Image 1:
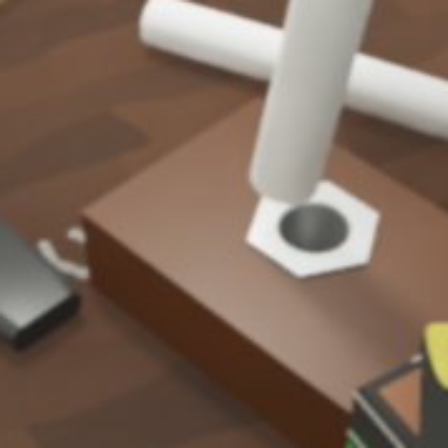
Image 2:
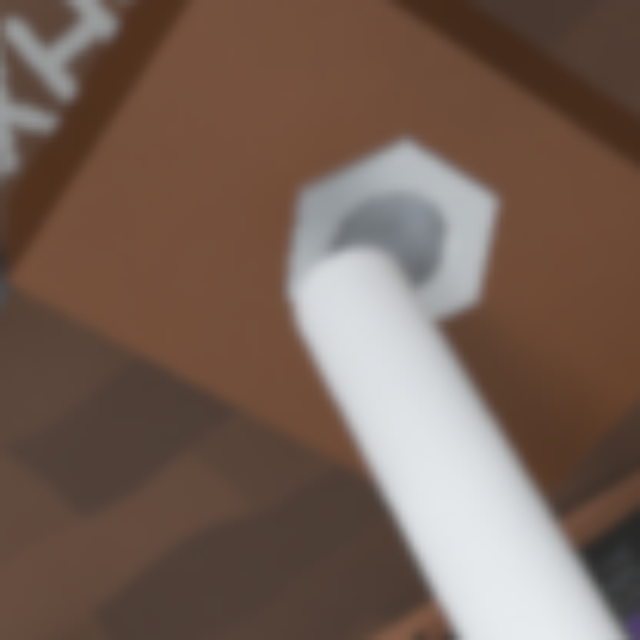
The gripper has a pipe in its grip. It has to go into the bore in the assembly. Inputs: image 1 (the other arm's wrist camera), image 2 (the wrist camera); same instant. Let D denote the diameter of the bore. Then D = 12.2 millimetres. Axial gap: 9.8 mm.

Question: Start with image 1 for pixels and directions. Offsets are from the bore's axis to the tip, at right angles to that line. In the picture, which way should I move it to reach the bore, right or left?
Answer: right

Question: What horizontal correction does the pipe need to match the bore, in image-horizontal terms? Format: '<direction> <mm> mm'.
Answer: right 5.4 mm

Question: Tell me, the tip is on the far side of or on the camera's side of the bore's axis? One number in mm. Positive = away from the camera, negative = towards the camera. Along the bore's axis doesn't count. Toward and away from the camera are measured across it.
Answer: 0.5
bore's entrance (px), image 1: [314, 226]
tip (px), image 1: [284, 179]
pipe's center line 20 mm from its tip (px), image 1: [308, 87]
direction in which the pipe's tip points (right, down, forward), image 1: [-0.18, 0.67, 0.72]
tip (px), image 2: [351, 300]
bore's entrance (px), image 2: [390, 249]
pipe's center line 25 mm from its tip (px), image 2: [427, 437]
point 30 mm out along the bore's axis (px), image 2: [436, 407]
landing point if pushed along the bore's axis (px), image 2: [338, 252]
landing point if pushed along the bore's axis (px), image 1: [282, 222]
